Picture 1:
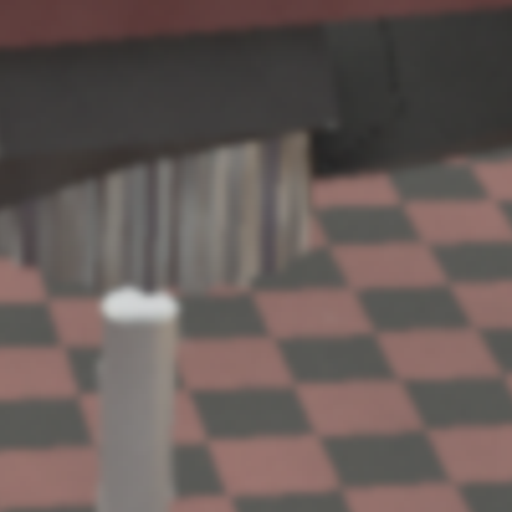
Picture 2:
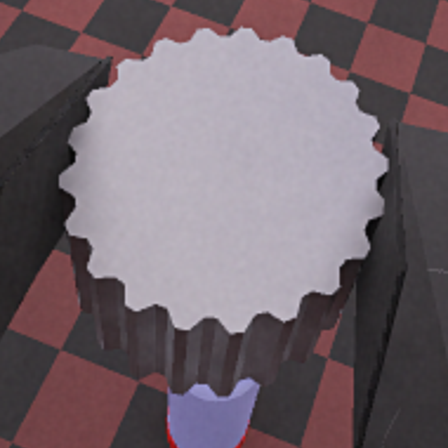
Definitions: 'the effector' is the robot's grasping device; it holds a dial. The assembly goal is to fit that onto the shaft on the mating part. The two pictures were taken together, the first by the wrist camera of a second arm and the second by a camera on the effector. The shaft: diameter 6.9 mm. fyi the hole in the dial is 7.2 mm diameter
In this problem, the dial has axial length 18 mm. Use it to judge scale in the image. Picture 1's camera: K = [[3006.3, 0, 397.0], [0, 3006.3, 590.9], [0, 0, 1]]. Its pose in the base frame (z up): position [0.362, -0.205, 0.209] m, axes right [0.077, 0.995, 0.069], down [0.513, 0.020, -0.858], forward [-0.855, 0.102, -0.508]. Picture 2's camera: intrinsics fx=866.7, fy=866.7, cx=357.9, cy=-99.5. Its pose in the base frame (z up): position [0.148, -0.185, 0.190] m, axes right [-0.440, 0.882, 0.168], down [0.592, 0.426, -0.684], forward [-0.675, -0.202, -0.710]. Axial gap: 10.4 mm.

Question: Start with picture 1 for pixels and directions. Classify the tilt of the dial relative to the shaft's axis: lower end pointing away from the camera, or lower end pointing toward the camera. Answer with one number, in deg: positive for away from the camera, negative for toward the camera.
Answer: 0
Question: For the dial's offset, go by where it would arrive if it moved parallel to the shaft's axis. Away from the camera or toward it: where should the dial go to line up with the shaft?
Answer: Away from it
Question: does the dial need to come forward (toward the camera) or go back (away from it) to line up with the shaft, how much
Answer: back, 6.2 mm
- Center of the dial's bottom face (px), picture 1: [147, 226]
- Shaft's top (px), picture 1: [139, 302]
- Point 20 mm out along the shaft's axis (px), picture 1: [145, 99]
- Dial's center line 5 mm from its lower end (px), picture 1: [149, 174]
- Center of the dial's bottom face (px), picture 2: [219, 242]
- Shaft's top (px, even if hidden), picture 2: [240, 231]
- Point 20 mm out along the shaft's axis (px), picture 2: [254, 149]
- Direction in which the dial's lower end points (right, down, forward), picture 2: [-0.17, 0.68, 0.71]
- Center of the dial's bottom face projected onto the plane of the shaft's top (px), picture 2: [214, 280]
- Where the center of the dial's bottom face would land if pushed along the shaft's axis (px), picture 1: [144, 331]
